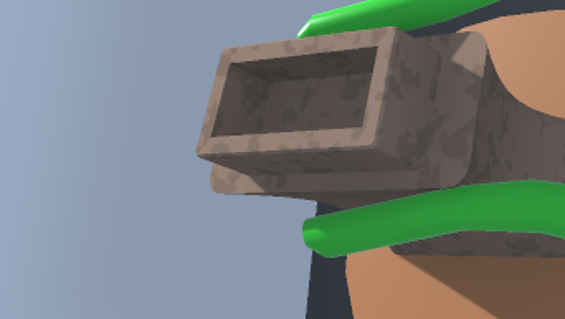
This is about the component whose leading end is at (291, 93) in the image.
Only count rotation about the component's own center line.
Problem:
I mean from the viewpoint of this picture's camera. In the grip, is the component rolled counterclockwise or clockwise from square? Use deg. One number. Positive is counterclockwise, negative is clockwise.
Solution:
-13

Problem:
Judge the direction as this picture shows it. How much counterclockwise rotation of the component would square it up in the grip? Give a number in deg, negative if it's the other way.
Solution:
13

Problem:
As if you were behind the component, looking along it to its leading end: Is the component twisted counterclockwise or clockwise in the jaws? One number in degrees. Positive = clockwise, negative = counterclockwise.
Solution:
-13

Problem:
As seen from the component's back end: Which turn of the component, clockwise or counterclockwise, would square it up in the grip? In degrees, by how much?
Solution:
13° clockwise
